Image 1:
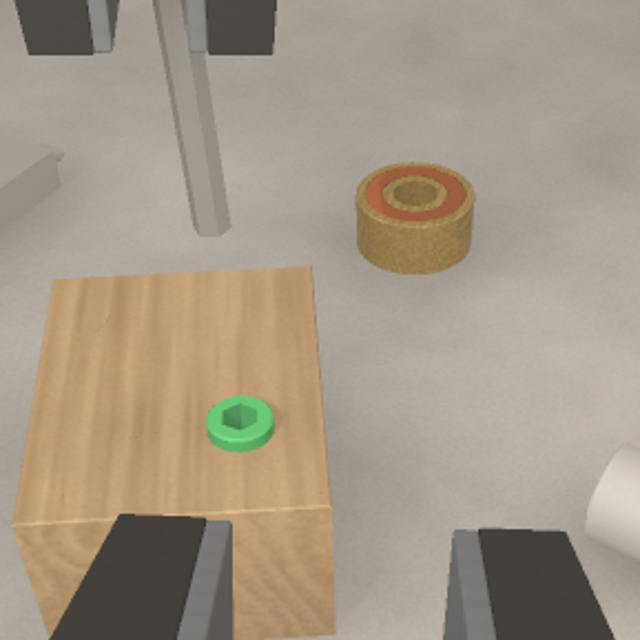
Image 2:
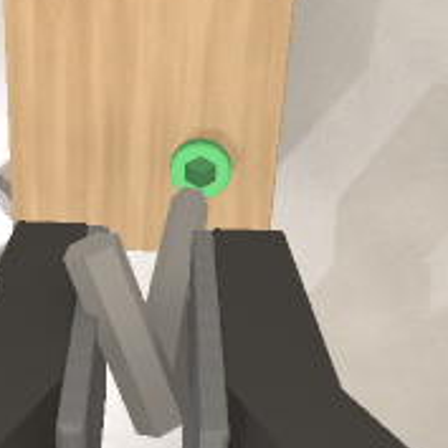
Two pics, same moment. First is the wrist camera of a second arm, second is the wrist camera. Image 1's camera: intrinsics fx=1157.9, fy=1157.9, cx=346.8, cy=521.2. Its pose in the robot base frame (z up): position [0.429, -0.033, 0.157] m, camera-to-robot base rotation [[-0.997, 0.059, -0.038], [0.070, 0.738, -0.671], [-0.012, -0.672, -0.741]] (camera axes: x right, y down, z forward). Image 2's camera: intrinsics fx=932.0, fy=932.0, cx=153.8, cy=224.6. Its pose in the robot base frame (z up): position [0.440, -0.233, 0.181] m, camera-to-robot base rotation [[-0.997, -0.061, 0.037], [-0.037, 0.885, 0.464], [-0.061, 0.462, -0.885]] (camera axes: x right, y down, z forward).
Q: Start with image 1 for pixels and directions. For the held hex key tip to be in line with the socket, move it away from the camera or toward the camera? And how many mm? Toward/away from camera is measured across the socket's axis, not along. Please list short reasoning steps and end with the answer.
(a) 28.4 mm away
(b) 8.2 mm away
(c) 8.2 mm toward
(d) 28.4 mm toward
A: Image 1: tip at [212, 229], socket at [239, 416]
Image 2: tip at [190, 202], socket at [200, 172]
Let g be the gap along the axis, d the offset away from image 1's camera, and s the offset to the right in image 1
s ≈ -0.9 mm
In image 1 it looks 26.7 mm out along the axis: 0.74 g + 0.67 d = 26.7
In image 2 it looks 4.3 mm out along the axis: 0.41 g - 0.91 d - 0.04 s = 4.3
Solving: g = 28.6 mm, d = 8.2 mm
Final answer: c
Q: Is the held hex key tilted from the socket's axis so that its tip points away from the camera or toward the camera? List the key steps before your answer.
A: If it were straight, the held hex key would be seen about 57° from end-on
It's seen about 60° from end-on
Its back end leans 60 - 57 = 3° away from the camera, so its tip points toward the camera
Final answer: toward
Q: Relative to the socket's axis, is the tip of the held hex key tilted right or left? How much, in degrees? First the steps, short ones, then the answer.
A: Tip at [212, 229]
30 mm back along its center line: [176, 15]
If it were straight, that would be at [188, 20]
The difference has a component of 11.6 px left
At about 8.14 px/mm, that's 11.6 / 8.14 = 1.4 mm
Its back end leans asin(1.4 / 30) = 3° that way, so its tip points right
Final answer: right, 3 degrees
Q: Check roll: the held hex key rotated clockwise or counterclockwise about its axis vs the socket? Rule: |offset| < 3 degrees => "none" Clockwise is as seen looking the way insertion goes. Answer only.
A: counterclockwise
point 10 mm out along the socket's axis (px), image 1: [234, 367]
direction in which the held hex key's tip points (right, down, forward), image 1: [0.07, 0.71, 0.71]
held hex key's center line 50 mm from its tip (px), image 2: [149, 412]
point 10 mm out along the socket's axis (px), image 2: [199, 197]
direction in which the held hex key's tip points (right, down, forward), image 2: [0.11, -0.41, 0.90]
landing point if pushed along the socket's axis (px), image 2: [194, 127]
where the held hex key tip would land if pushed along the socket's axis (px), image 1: [230, 382]
